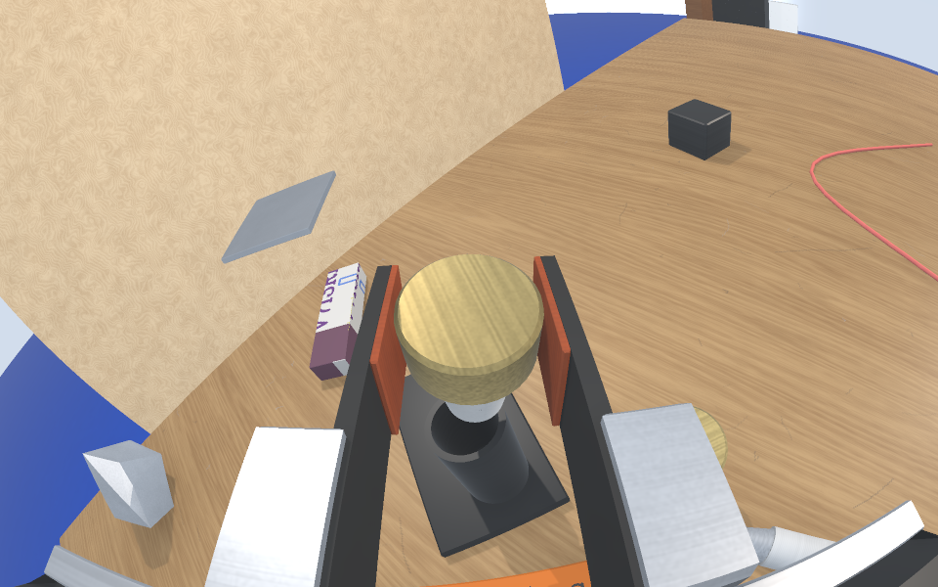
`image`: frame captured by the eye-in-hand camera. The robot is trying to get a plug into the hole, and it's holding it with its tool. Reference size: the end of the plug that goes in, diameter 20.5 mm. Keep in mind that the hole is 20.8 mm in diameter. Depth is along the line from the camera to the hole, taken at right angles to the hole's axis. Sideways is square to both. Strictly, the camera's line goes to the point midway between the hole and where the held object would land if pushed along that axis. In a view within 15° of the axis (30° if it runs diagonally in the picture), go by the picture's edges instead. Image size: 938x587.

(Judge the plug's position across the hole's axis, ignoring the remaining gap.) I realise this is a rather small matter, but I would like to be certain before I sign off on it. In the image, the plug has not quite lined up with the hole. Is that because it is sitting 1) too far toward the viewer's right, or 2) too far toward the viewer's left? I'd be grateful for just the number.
1

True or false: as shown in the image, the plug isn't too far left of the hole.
True

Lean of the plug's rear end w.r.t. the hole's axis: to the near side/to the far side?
Near side

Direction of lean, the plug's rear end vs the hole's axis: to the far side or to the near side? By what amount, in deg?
Near side, 11 deg

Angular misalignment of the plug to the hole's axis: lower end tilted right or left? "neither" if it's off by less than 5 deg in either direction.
Left

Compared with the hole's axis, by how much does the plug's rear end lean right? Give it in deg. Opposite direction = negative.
9

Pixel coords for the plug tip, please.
[474, 395]

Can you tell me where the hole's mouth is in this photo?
[464, 423]

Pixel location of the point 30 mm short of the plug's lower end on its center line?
[470, 333]

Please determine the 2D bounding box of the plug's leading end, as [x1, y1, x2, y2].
[445, 370, 504, 422]

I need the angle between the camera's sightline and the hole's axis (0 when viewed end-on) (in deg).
32 deg

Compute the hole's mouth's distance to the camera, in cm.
12.6 cm

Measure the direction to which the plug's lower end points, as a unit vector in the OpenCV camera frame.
[0.04, 0.63, 0.78]

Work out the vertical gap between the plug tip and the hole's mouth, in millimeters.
13.7 mm

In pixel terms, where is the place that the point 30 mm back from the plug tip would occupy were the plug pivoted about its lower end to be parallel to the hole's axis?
[438, 324]

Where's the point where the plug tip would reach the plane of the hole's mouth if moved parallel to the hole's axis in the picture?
[487, 418]
